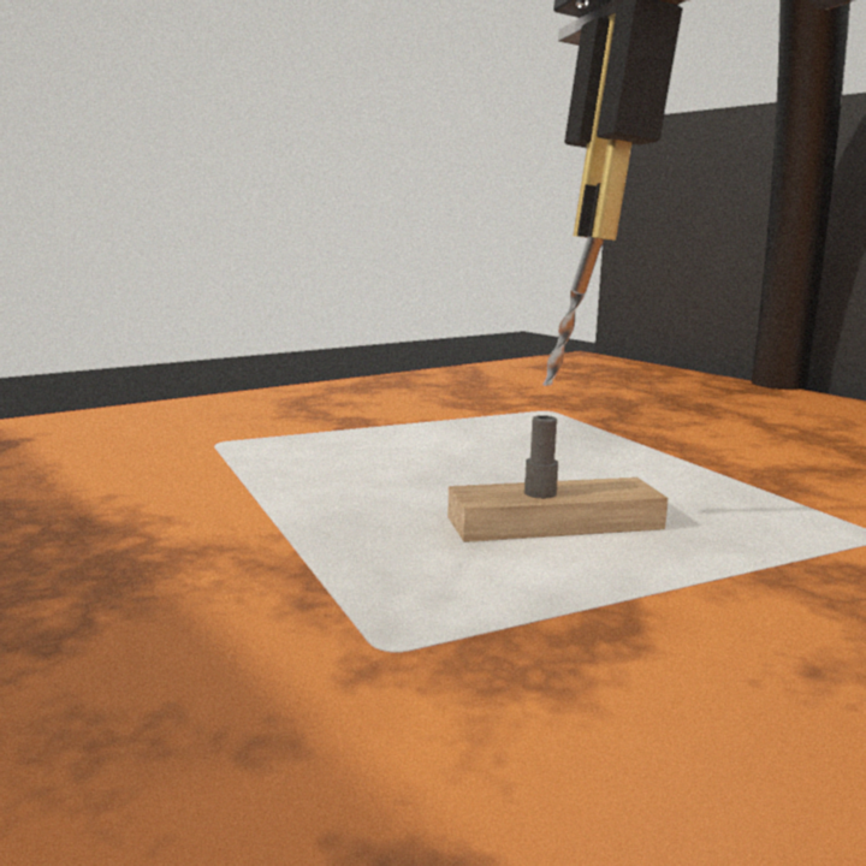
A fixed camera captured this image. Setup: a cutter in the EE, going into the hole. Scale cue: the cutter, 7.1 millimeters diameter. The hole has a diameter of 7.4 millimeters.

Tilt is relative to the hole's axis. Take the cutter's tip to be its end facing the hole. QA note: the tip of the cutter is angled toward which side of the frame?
Left
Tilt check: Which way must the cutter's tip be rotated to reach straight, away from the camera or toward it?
The tip must be rotated 12° toward the camera.
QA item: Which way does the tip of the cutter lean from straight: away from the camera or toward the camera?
The tip leans 12° away from the camera.
